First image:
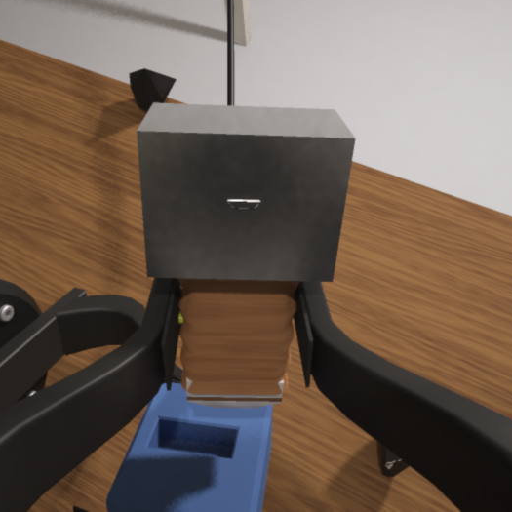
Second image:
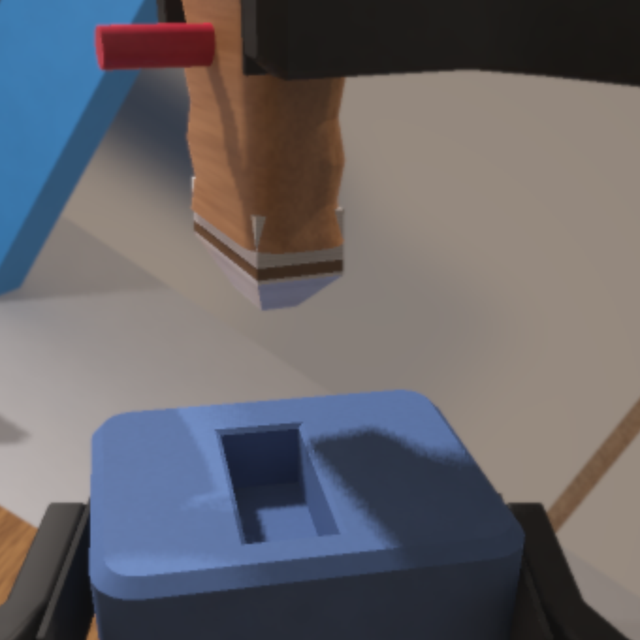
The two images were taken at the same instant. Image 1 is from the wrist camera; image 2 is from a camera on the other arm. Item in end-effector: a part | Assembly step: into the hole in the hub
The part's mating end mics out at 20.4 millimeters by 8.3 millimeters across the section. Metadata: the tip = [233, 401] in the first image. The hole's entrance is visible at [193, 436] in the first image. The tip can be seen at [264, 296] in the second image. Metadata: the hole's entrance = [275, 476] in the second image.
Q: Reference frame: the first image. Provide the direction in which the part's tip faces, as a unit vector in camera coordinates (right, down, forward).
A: [-0.04, 0.86, 0.50]
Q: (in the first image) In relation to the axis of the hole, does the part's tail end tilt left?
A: no
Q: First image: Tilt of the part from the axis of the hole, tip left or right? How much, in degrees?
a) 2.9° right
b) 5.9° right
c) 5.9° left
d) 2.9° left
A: d
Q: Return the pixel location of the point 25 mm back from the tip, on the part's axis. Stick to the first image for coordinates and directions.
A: [237, 314]
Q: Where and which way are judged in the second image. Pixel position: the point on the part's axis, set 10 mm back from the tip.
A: [261, 195]
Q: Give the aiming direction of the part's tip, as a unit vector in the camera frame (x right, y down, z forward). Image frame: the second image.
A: [0.01, 0.89, 0.45]
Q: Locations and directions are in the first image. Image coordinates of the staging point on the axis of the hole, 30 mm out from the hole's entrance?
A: [184, 342]
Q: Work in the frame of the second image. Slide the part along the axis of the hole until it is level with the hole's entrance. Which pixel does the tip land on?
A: [266, 425]
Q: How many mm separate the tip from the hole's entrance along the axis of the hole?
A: 14.8 mm
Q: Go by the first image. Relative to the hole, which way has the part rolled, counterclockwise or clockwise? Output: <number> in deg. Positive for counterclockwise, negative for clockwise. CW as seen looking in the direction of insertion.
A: +10.8
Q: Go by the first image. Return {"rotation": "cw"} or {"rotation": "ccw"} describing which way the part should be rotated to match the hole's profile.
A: {"rotation": "cw"}
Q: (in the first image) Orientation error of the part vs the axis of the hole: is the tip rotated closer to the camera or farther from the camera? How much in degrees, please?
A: 0.9° farther
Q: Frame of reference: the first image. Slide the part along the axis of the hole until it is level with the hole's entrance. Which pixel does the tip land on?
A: [235, 445]
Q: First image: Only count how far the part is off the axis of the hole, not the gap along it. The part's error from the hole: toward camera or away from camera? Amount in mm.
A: Toward camera, 3.7 mm.
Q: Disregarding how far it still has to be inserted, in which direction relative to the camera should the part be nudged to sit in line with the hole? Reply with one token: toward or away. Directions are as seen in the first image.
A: away
